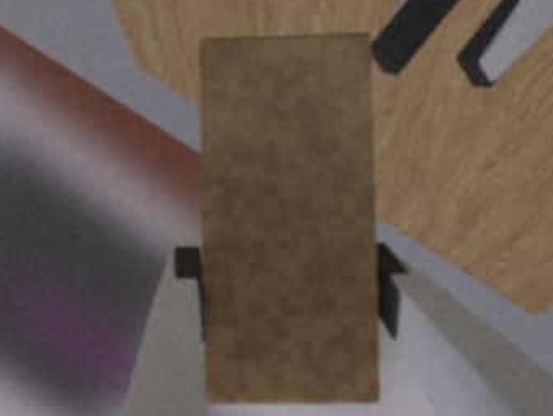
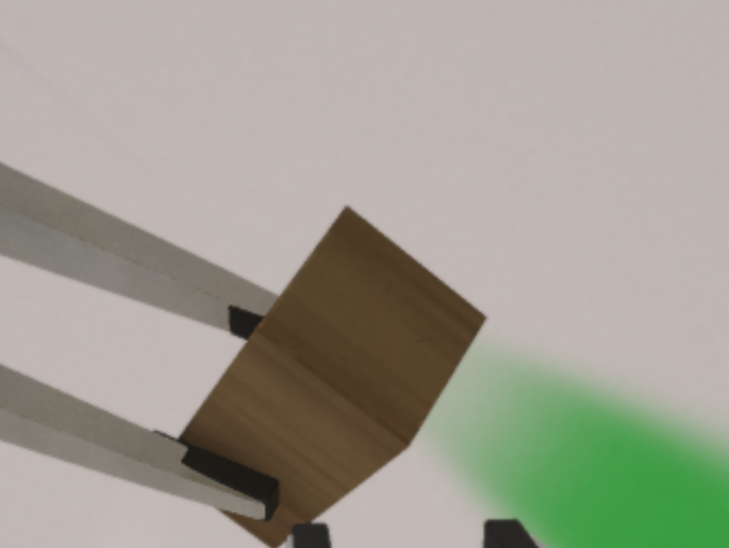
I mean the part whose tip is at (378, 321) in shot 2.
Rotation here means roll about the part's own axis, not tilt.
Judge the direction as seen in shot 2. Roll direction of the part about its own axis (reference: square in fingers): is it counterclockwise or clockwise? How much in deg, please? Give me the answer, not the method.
clockwise, 4.6°

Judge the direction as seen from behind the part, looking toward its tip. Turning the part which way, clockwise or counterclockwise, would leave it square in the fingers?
clockwise
